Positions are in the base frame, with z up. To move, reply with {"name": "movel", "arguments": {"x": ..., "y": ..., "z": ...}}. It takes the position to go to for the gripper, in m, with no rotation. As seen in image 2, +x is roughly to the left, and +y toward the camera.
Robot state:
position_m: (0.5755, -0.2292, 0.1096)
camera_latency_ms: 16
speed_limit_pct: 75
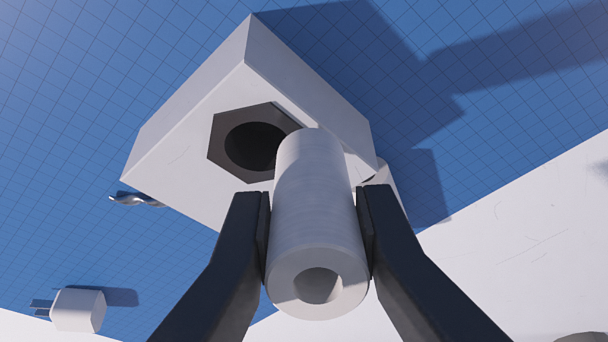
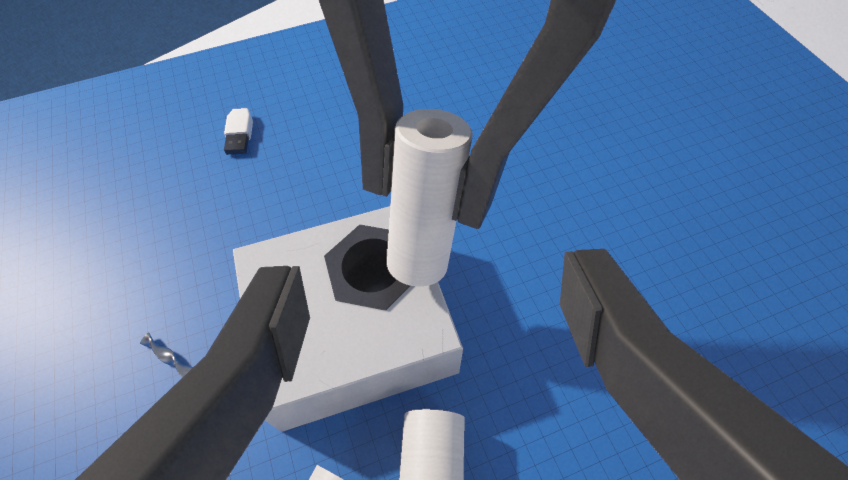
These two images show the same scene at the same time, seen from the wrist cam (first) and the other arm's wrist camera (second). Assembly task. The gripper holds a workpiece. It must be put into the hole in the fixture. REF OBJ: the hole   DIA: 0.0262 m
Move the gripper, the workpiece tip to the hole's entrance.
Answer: {"name": "movel", "arguments": {"x": 0.5947, "y": -0.2364, "z": 0.0987}}
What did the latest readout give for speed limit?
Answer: 75%
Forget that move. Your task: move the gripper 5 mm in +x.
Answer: {"name": "movel", "arguments": {"x": 0.5805, "y": -0.2292, "z": 0.1096}}
